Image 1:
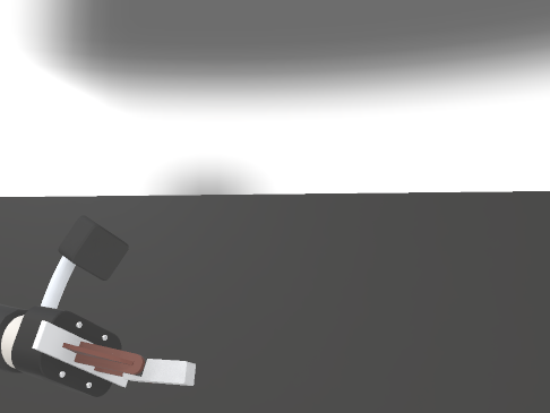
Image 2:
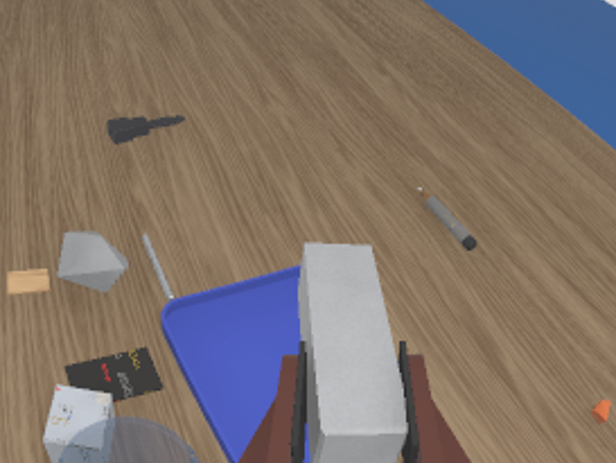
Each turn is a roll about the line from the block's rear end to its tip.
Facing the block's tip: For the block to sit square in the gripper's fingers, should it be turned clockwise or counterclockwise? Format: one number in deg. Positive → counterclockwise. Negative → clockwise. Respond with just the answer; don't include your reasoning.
-8
